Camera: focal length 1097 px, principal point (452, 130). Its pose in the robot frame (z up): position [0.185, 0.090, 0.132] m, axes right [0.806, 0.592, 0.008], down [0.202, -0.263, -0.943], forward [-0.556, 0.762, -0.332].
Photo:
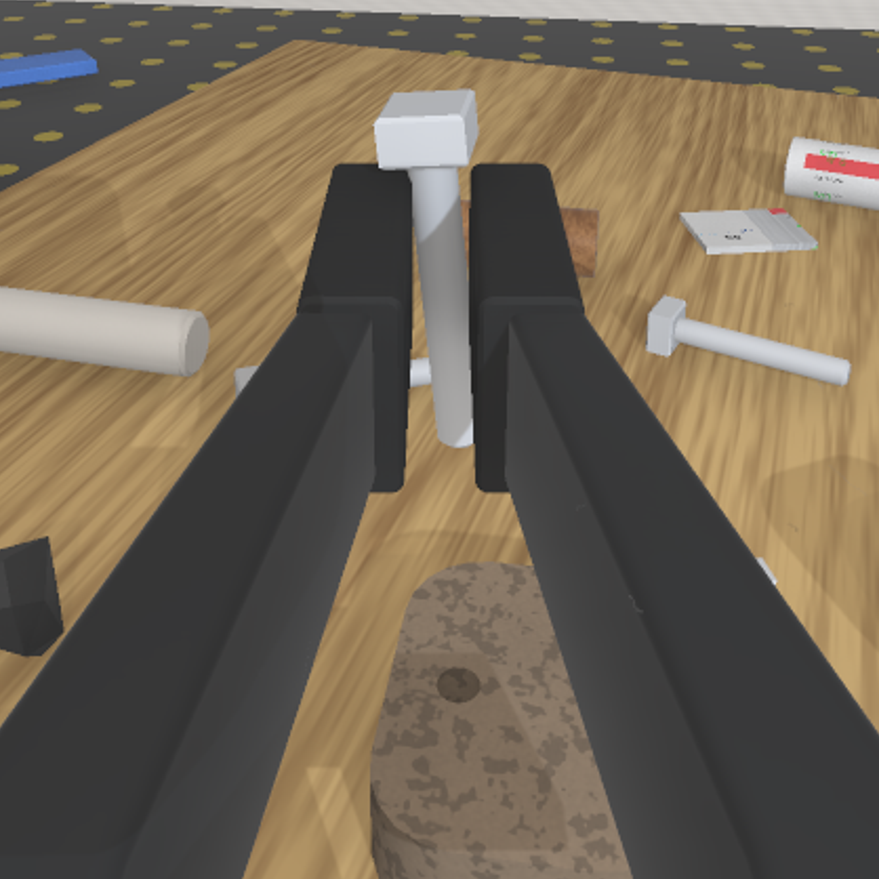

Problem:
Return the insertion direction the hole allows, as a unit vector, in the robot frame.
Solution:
[0.00, 0.00, -1.00]
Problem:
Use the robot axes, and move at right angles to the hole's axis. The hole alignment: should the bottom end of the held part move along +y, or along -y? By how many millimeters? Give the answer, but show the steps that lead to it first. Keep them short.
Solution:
Move right ≈ 0.1 mm, along [0.82, 0.58, 0.00]
Move farther from the camera ≈ -1.8 mm, along [-0.58, 0.82, 0.00]
y: 0.1 × 0.58 + -1.8 × 0.82 = -1.4 mm
Answer: -y, 1.4 mm
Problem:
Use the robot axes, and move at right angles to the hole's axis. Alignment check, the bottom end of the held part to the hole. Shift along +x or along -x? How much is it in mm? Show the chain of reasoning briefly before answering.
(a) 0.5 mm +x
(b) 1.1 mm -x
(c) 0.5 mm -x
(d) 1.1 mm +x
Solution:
Move right ≈ 0.1 mm, along [0.82, 0.58, 0.00]
Move farther from the camera ≈ -1.8 mm, along [-0.58, 0.82, 0.00]
x: 0.1 × 0.82 + -1.8 × -0.58 = 1.1 mm
Answer: d
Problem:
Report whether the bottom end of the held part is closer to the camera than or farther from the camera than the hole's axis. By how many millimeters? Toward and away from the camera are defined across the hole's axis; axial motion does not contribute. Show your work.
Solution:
Lower end at (460, 438), hole at (458, 684)
Gap along the axis ≈ 37.7 mm
Pushed straight in, it lands at (458, 674)
Its miss has a component of 10.8 px farther from the camera
Scale that way ≈ 5.94 px/mm
Offset = 10.8 / 5.94 = 1.8 mm
Answer: farther, 1.8 mm
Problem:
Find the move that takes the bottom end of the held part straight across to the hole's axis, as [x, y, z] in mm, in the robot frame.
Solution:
[1.1, -1.4, 0.0]
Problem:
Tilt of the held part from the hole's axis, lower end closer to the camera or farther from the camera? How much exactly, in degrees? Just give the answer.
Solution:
0 deg
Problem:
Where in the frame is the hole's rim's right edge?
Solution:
(480, 685)
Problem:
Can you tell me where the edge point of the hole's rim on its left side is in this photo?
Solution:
(436, 684)
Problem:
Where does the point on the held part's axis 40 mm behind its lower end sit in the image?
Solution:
(428, 137)
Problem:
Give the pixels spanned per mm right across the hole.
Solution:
7.4
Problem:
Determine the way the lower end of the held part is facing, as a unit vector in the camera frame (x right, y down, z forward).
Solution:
[0.09, 0.94, 0.33]
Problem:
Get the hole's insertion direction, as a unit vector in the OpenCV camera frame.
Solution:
[-0.01, 0.94, 0.33]
